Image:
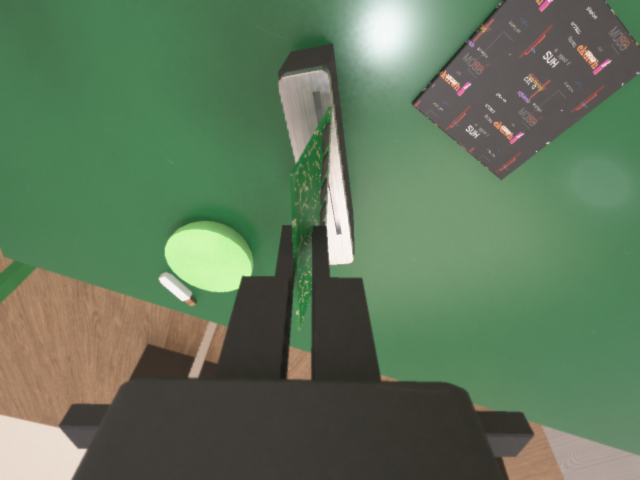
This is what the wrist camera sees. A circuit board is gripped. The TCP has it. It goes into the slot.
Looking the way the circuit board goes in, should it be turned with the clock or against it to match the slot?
Against it
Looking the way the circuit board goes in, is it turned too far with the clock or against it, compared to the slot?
With it
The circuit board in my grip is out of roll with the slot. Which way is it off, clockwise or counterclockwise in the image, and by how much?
Clockwise, by 11°.
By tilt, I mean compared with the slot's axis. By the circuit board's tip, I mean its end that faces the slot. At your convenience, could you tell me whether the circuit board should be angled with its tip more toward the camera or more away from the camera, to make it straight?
Away
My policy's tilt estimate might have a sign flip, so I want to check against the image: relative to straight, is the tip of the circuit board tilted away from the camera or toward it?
The tip is tilted toward the camera.
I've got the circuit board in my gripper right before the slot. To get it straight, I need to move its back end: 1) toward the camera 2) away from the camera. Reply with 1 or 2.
1
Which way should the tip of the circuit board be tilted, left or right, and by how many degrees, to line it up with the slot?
Left, 9 degrees
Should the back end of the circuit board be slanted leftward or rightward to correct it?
It should be slanted rightward.
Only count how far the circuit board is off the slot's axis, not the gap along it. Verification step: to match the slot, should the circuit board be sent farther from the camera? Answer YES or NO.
NO
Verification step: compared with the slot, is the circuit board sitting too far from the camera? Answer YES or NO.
YES
